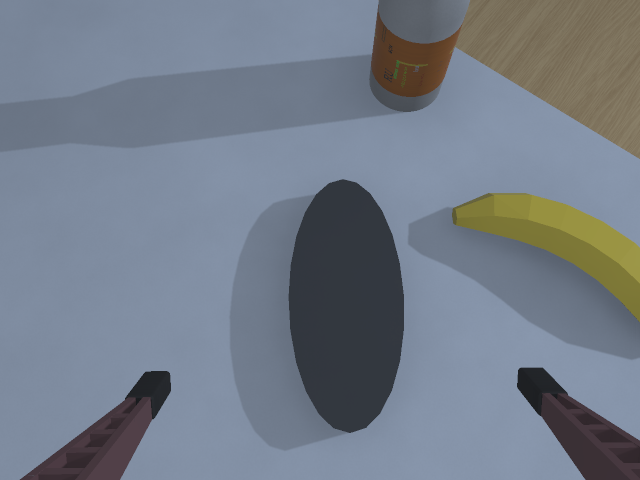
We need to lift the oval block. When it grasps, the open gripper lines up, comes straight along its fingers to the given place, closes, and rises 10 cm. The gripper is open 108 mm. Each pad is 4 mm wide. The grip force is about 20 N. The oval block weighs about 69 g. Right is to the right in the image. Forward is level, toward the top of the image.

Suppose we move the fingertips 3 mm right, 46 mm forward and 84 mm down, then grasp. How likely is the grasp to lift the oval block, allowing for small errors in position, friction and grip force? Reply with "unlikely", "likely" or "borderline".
borderline

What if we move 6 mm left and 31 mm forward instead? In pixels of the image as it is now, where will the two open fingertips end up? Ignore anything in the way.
(161, 284) and (486, 280)

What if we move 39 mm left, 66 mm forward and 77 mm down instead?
(146, 255) and (367, 252)
